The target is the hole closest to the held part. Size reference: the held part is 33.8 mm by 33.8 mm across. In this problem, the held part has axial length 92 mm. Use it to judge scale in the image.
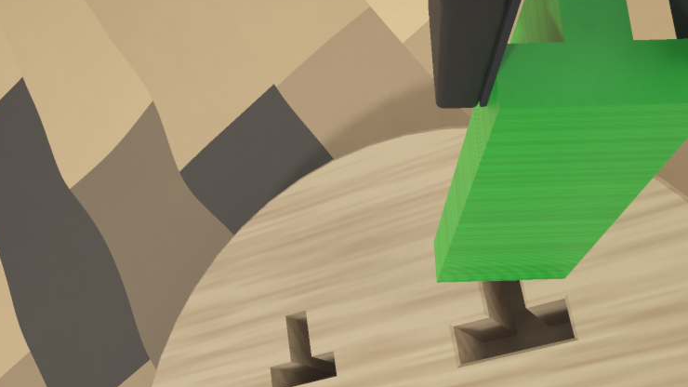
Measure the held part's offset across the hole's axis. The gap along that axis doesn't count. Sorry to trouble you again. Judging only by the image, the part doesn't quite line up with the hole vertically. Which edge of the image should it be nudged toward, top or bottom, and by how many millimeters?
Bottom, 14.7 mm
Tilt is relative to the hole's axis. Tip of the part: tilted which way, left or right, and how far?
26° to the left
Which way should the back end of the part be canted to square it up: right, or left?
It should be canted left.
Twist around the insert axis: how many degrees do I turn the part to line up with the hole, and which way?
7°, counterclockwise
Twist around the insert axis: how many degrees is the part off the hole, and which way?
7°, clockwise
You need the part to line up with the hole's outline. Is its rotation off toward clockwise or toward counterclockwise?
It's off toward clockwise.
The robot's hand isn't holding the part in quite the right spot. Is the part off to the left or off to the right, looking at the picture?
It's off to the right.
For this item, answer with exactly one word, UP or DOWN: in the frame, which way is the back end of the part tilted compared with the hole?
UP
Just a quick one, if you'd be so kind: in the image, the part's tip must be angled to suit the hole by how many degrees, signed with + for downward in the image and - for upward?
-3°
